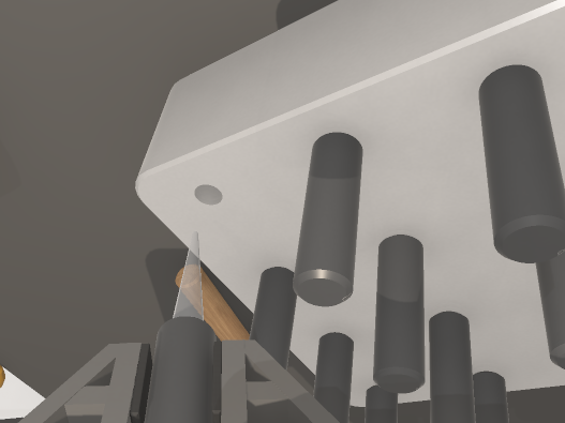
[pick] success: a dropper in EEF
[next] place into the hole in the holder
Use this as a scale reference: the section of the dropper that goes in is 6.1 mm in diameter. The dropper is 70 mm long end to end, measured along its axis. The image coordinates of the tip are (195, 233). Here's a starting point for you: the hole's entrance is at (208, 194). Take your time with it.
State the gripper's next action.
Swing the dropper's back end 5.6° left and 20.7° away from the camera, pivoting on its tip. Then guide it straight in.
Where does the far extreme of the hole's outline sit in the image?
(205, 204)
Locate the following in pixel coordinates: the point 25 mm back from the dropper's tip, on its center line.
(189, 303)
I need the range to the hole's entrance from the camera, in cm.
14.2 cm
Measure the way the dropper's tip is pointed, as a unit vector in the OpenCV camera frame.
[0.00, -0.56, 0.83]
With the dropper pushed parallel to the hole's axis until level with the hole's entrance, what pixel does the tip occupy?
(206, 192)
